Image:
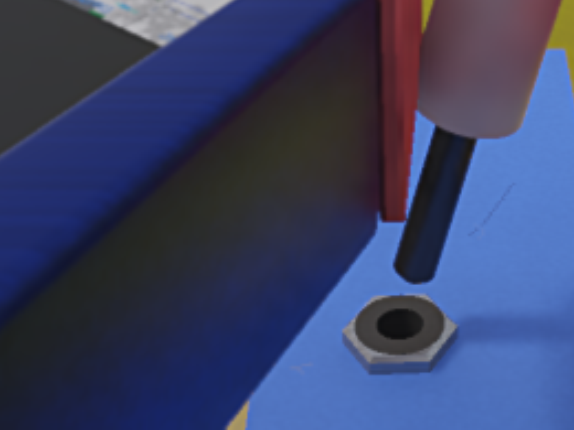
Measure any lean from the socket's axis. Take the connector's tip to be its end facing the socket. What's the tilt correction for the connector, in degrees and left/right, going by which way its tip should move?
16° right
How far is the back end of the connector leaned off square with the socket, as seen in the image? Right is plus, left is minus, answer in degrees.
16°
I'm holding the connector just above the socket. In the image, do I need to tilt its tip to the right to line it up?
Yes
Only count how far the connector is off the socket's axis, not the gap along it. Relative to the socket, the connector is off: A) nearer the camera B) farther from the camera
B
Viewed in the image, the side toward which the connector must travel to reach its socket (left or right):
Left
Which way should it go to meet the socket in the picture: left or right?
Left
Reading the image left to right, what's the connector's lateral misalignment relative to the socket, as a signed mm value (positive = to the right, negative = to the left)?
+1.2 mm
